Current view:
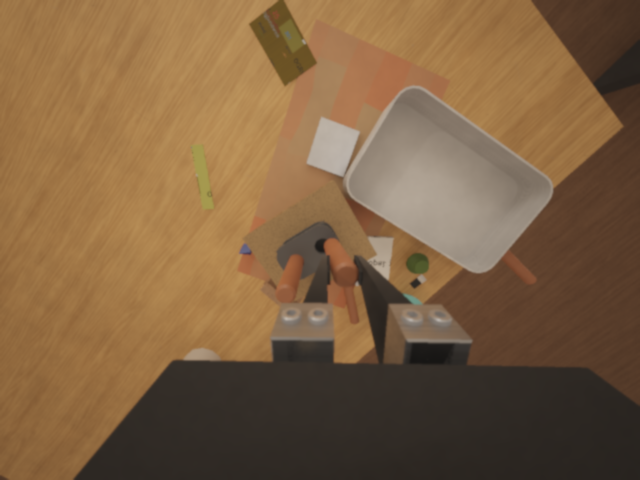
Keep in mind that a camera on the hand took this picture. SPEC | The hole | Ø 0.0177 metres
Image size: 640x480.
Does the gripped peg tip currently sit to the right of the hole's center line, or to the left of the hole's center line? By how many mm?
Right, 10 mm

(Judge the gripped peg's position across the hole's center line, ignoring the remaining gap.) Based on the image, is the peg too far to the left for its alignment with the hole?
No

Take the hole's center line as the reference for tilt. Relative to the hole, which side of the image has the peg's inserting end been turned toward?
Left

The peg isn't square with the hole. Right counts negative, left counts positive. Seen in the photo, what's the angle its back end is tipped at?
-3°

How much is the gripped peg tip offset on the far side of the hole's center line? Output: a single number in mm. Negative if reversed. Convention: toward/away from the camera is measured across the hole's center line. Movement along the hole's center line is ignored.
-2

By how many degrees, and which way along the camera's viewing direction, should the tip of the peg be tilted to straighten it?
5° toward the camera

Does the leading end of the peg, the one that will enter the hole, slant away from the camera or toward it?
away
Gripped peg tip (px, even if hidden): (331, 245)
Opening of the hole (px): (322, 246)
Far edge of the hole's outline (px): (323, 254)
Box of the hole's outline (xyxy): [314, 238, 330, 254]
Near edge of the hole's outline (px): (322, 238)
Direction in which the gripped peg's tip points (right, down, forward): [-0.04, -0.16, 0.99]
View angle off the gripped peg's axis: 12°

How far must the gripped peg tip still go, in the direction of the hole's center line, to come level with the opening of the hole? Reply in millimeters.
Unclear from this far: roughly 0 to 17 mm. A closer look would settle it.
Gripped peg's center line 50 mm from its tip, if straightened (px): (334, 262)
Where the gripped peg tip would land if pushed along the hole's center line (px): (331, 243)
